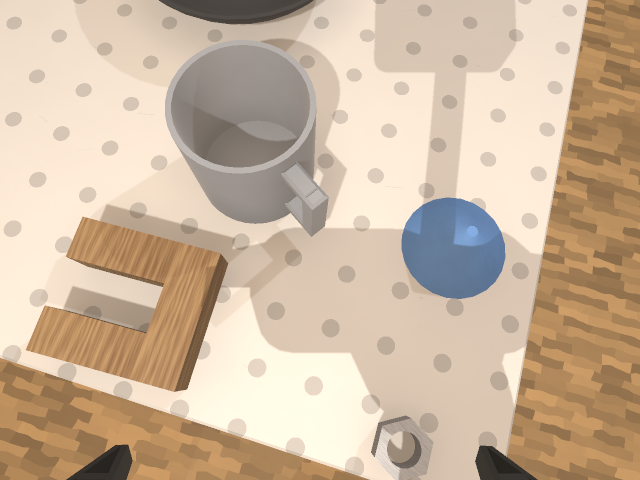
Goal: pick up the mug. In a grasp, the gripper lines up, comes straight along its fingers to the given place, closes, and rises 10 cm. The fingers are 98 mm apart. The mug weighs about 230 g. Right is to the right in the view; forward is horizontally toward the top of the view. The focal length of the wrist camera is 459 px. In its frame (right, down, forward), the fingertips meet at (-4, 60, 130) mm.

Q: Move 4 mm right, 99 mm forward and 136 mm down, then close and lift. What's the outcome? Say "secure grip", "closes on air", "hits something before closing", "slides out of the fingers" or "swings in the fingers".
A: closes on air
